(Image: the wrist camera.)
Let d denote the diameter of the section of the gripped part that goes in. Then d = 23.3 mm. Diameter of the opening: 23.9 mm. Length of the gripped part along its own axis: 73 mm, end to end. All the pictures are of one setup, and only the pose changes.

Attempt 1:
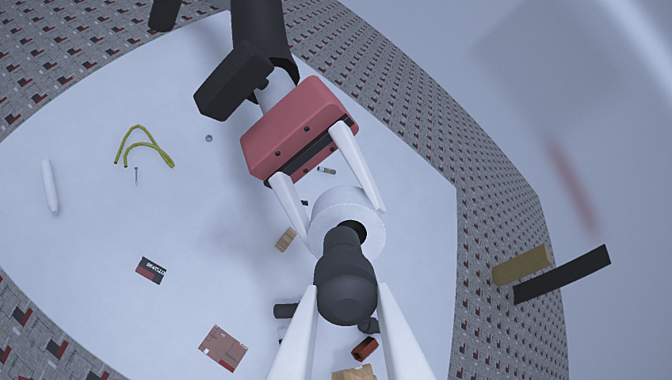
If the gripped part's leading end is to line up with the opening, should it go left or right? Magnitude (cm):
Right, 0.60 cm

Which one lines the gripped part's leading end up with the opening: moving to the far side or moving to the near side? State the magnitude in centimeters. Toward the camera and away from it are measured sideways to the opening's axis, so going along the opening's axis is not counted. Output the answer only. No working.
Far side, 0.48 cm
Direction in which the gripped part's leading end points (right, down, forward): [-0.02, -0.25, 0.97]

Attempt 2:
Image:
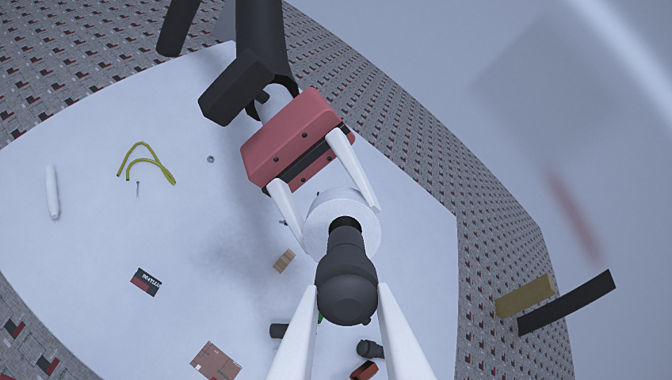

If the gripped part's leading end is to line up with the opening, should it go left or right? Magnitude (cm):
Left, 0.01 cm

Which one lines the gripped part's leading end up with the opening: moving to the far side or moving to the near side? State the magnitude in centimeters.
Far side, 0.02 cm
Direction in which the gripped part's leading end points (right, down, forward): [0.02, -0.25, 0.97]

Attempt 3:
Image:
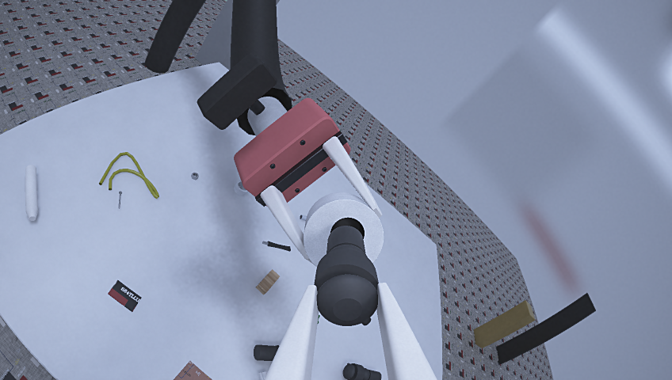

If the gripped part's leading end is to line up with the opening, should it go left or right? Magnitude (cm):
Right, 0.29 cm

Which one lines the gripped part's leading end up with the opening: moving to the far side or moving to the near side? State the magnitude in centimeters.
Near side, 0.05 cm
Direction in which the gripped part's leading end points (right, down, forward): [0.02, -0.25, 0.97]

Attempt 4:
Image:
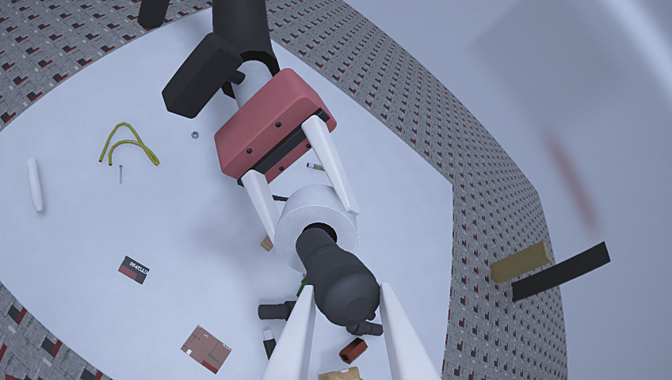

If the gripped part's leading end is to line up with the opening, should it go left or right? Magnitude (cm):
Right, 0.34 cm

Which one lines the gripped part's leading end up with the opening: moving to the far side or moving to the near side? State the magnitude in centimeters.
Near side, 0.11 cm
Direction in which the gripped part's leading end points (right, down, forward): [-0.34, -0.23, 0.91]

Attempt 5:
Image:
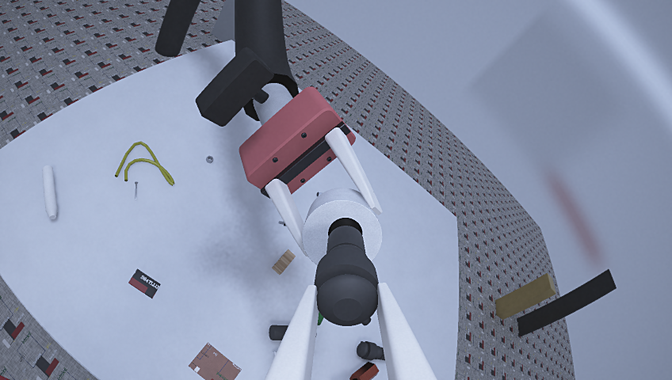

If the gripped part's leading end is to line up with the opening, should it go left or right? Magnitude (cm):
0.00 cm

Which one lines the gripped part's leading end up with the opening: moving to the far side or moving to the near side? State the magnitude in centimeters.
0.00 cm
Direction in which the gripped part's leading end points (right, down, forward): [0.02, -0.25, 0.97]

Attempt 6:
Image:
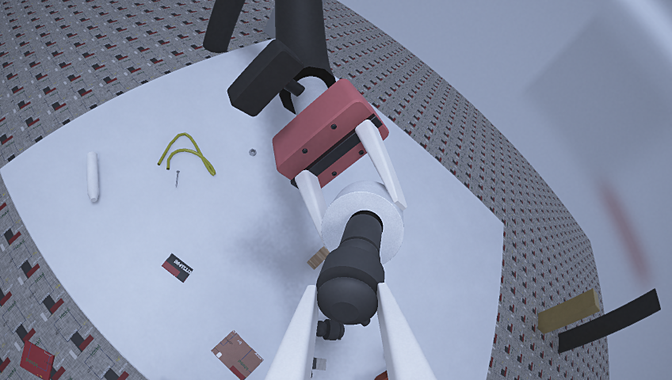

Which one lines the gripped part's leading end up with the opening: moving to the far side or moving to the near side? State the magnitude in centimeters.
Far side, 0.18 cm
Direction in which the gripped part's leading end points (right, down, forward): [0.19, -0.38, 0.90]

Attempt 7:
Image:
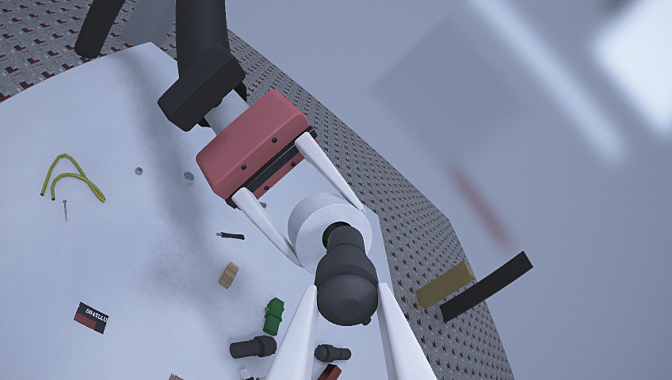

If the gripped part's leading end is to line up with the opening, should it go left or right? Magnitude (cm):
Left, 0.01 cm

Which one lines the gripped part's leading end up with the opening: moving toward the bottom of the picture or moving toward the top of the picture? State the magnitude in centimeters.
Down, 0.27 cm
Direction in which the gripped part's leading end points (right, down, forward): [0.02, -0.25, 0.97]

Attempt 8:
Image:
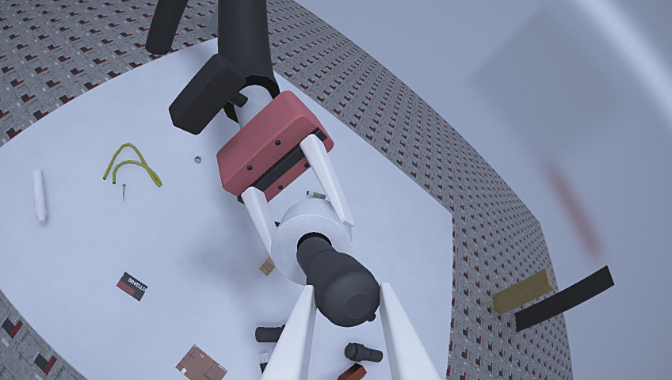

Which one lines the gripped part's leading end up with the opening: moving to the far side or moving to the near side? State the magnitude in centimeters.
Far side, 0.01 cm
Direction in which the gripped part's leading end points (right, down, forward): [-0.33, -0.12, 0.93]
